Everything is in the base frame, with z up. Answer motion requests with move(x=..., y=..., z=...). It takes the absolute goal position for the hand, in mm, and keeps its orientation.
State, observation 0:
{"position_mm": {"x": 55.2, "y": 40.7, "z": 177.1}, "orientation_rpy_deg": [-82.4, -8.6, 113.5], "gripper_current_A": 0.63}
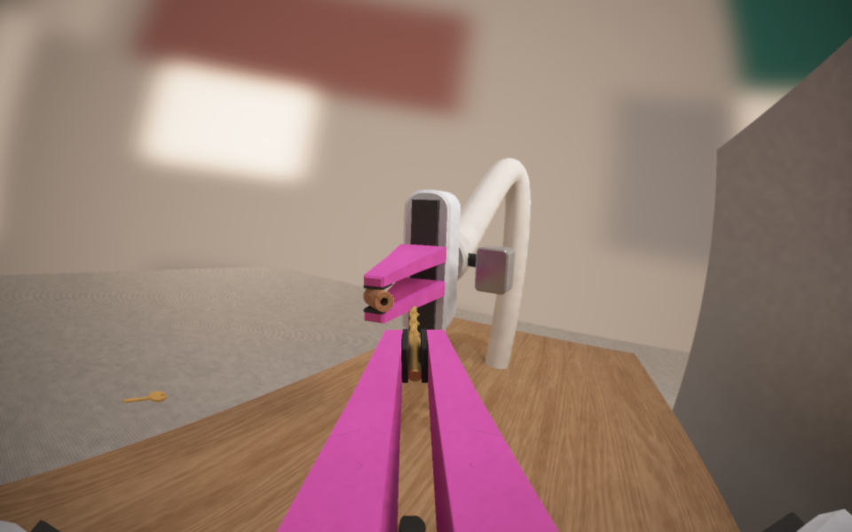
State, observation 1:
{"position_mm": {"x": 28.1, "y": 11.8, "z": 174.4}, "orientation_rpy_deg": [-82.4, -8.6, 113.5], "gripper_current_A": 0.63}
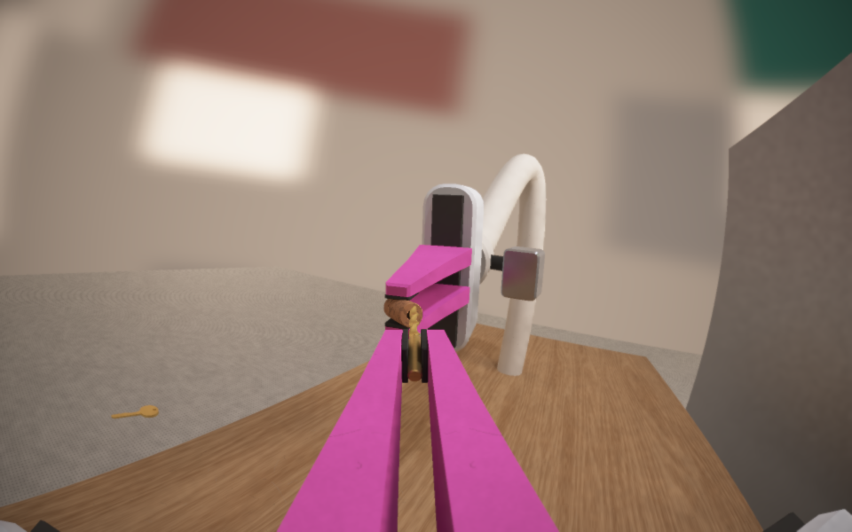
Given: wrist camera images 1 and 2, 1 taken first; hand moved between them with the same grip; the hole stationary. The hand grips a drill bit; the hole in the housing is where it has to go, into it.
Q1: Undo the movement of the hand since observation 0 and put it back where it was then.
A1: move(x=55.2, y=40.7, z=177.1)
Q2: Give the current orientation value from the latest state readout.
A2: [-82.4, -8.6, 113.5]
